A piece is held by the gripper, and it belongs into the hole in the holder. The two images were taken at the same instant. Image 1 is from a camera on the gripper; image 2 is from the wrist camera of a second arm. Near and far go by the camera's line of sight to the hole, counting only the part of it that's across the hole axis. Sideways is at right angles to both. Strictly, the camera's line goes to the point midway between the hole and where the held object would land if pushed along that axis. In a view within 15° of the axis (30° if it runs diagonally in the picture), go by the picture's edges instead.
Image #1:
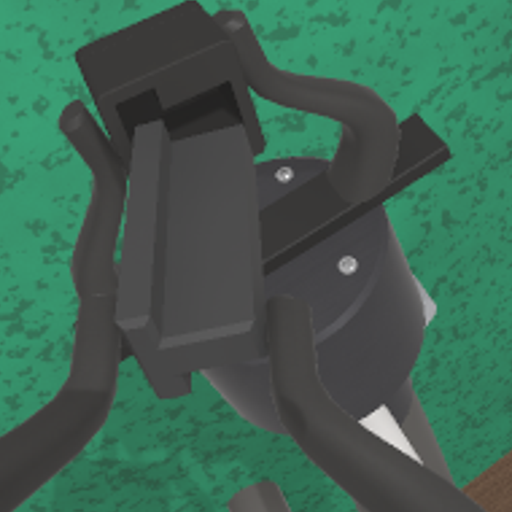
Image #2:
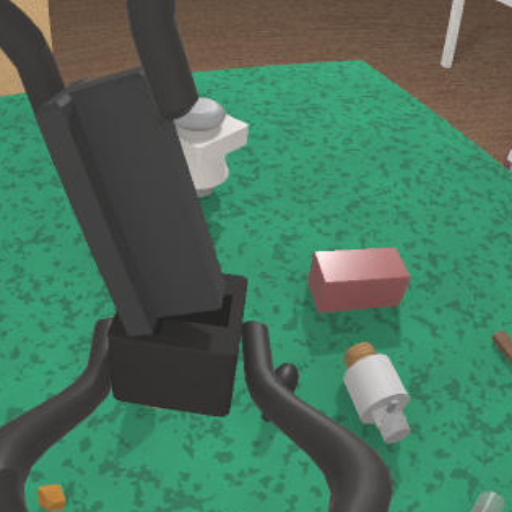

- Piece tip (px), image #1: x=199, y=150
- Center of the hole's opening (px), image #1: x=186, y=126
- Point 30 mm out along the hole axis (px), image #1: x=234, y=203
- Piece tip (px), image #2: x=181, y=305
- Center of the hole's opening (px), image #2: x=182, y=304
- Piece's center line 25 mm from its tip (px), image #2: x=149, y=218
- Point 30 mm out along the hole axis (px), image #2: x=186, y=202
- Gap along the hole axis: 3.6 mm
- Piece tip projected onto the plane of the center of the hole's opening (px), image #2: x=181, y=316
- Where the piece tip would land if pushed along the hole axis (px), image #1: x=194, y=142
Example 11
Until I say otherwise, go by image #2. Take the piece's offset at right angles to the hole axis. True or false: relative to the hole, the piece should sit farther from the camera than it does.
True
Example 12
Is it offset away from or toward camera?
Toward
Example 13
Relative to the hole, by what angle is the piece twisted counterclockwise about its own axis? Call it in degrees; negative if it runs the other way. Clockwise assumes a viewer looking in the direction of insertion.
1
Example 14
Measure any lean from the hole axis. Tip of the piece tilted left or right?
Right
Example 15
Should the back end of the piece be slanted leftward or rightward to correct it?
It should be slanted rightward.
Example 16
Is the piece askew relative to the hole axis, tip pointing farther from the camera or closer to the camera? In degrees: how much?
4° closer
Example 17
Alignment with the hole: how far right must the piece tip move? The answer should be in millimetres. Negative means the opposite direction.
0.1
